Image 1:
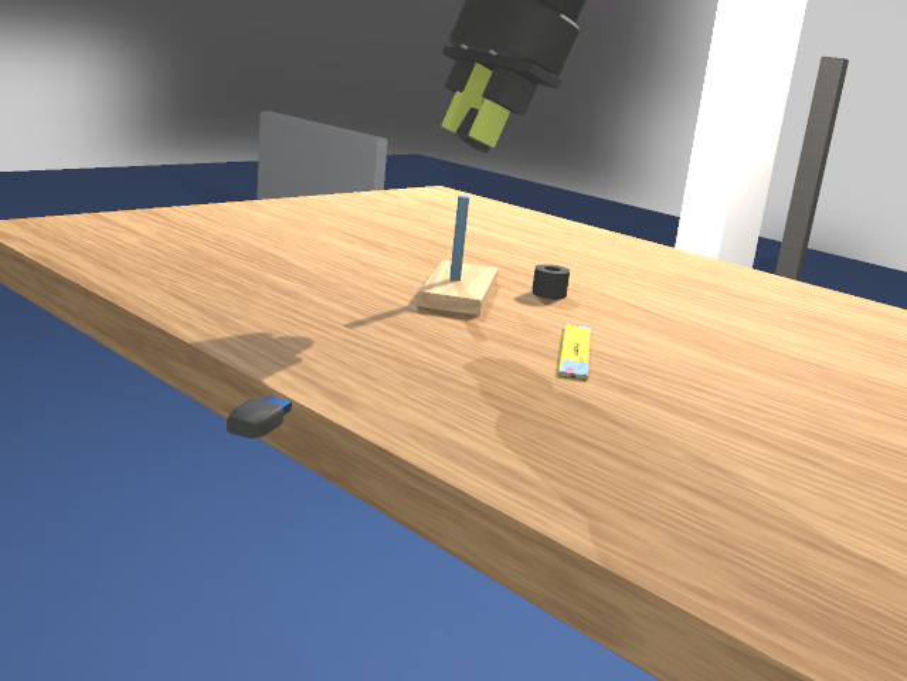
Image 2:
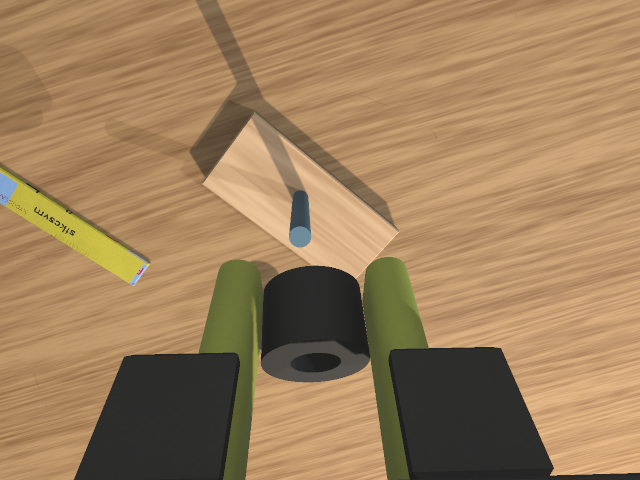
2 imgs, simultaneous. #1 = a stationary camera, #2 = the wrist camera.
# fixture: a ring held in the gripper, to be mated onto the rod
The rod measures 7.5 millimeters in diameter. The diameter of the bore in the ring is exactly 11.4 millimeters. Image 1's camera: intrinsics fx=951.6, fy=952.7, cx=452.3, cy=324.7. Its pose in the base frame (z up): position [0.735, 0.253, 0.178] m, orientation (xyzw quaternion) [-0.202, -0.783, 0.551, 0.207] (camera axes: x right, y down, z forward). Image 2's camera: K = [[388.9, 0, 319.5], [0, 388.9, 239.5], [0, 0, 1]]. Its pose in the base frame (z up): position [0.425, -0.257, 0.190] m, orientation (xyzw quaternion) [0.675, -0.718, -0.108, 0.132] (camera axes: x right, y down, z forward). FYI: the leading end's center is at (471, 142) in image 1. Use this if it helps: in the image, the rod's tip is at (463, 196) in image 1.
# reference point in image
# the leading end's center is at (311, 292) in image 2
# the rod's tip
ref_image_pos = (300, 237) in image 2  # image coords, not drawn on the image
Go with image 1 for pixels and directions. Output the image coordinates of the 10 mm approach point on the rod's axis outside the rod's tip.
(465, 181)

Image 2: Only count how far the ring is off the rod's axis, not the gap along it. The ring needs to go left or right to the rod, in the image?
Left

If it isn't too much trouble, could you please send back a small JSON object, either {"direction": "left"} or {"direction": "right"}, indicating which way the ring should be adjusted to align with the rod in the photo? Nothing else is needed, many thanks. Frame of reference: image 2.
{"direction": "left"}

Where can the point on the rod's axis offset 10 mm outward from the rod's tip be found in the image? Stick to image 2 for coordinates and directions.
(299, 247)

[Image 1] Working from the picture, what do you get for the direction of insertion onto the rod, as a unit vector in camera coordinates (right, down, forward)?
[-0.10, 0.95, 0.31]

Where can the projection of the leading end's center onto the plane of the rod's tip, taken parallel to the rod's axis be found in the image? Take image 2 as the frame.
(309, 245)

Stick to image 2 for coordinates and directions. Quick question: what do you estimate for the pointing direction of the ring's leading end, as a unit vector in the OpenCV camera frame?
[-0.06, -0.77, 0.63]

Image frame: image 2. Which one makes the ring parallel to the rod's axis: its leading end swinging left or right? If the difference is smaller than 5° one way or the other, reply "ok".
ok

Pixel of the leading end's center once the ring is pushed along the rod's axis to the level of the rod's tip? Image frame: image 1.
(465, 195)

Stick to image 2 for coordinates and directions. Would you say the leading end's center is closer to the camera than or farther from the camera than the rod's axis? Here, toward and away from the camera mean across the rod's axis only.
farther

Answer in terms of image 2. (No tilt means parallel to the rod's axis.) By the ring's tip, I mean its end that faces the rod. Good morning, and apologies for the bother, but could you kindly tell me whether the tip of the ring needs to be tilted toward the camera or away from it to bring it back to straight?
Away

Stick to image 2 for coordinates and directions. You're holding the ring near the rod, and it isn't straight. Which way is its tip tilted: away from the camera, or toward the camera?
toward
